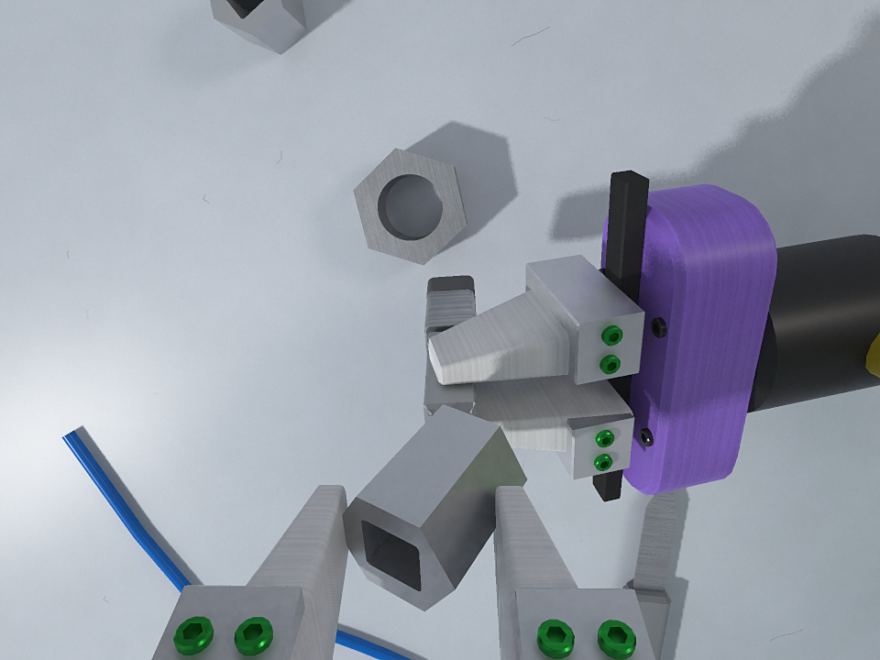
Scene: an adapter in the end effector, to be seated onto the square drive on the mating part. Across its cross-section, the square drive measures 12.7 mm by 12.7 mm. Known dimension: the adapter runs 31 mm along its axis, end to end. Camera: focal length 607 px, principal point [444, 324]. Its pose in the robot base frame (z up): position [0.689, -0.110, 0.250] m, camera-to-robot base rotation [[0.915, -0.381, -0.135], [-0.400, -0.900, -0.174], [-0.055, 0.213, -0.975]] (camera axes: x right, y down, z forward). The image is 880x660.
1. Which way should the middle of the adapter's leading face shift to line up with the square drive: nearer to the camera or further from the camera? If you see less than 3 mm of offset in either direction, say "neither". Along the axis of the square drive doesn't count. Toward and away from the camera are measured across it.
neither
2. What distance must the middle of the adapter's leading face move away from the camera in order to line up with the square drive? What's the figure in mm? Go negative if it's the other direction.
0.4
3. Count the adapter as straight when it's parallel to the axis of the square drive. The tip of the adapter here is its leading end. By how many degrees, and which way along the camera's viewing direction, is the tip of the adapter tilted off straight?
2° toward the camera
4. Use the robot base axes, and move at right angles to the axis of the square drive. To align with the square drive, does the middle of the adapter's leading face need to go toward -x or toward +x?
-x
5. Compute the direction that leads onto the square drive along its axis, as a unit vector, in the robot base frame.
[0.08, 0.28, -0.96]
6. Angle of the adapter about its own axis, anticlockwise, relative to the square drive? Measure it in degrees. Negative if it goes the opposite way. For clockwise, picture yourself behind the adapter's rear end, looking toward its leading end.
-4
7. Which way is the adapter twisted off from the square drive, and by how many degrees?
Clockwise, 4°
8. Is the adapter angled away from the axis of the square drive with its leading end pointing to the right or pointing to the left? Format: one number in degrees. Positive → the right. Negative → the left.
31
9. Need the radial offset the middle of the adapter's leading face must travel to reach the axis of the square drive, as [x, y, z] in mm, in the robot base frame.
[-4.3, 1.3, 0.0]
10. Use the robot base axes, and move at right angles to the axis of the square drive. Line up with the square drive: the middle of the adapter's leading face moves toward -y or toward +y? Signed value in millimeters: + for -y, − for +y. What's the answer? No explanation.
-1.3
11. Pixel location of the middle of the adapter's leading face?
[471, 455]
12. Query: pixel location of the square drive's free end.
[451, 429]
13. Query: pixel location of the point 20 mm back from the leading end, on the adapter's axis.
[422, 516]
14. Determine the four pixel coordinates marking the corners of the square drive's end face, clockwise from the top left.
[427, 413], [472, 410], [474, 445], [431, 447]
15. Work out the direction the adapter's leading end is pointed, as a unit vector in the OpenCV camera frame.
[0.52, -0.46, 0.72]
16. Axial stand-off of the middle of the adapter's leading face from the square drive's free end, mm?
9.8 mm
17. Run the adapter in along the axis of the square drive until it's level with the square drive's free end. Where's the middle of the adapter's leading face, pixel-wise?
[470, 427]
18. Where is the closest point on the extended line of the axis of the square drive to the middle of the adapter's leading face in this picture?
[451, 457]
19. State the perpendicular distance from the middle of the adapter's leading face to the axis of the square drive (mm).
4.5
